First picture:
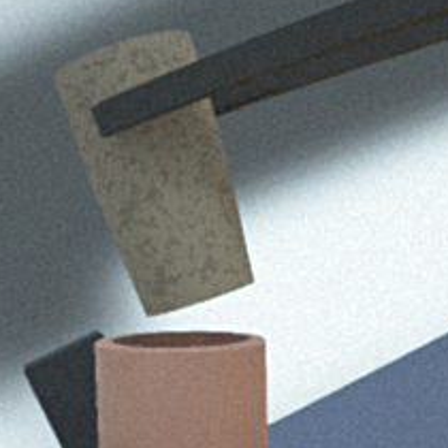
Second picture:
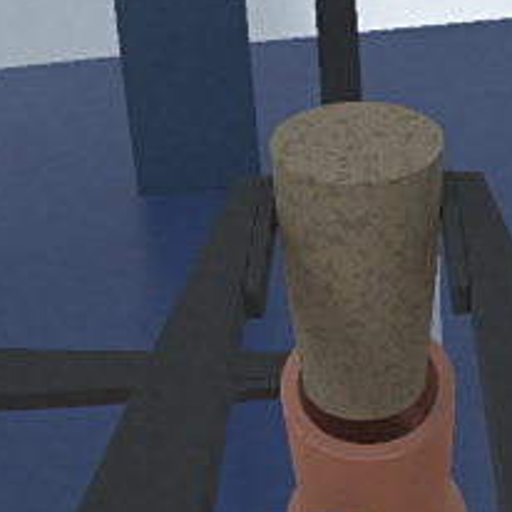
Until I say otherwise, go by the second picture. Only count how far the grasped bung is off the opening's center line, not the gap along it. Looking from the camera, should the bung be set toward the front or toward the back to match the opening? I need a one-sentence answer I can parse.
It should be set toward the back.
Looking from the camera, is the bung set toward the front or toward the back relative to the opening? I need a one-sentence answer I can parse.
It is set toward the front.
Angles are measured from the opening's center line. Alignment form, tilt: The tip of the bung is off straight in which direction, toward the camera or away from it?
The tip is off straight by 17° toward the camera.
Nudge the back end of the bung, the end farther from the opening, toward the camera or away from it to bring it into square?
Toward the camera
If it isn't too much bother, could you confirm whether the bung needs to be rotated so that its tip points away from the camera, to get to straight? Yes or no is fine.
Yes
